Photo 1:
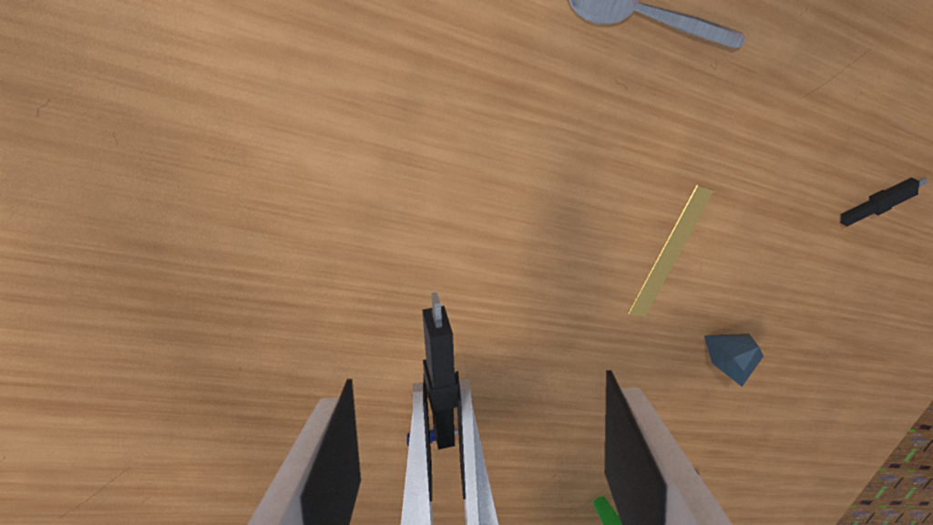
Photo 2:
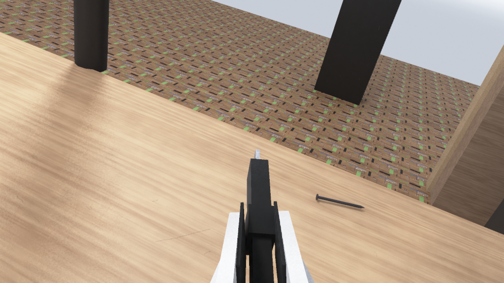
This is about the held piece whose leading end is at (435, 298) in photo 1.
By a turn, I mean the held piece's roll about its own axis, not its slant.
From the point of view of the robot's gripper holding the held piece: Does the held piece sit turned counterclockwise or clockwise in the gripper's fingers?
Clockwise
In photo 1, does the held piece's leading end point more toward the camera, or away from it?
Toward
